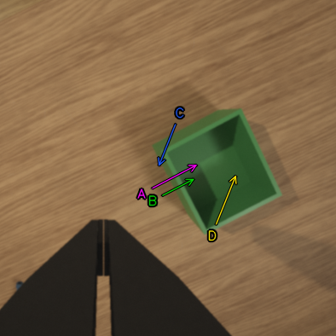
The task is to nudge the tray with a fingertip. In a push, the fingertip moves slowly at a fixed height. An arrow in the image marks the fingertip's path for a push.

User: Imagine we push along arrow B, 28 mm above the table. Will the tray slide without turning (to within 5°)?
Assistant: Yes.

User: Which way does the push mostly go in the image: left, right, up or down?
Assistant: right

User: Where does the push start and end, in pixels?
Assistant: From [162, 195] to [193, 179]
